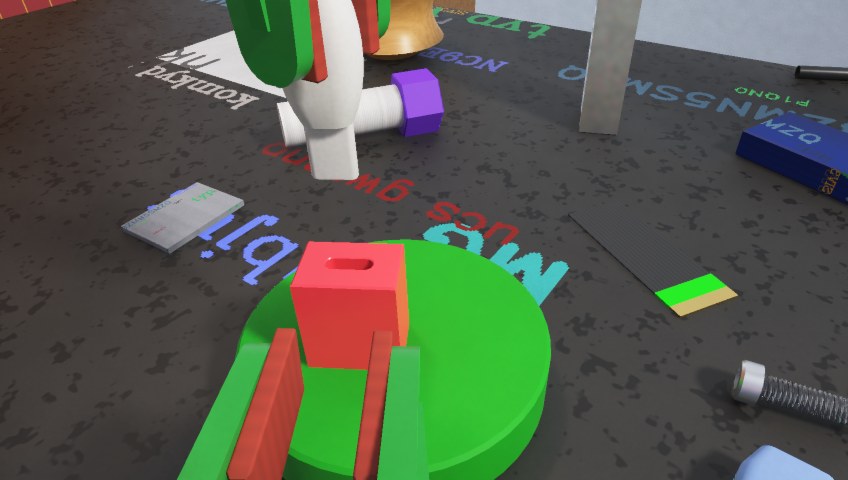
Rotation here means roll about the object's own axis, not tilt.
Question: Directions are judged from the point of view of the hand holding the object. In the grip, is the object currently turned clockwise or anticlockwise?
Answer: Anticlockwise
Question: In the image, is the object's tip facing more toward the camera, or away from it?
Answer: Away
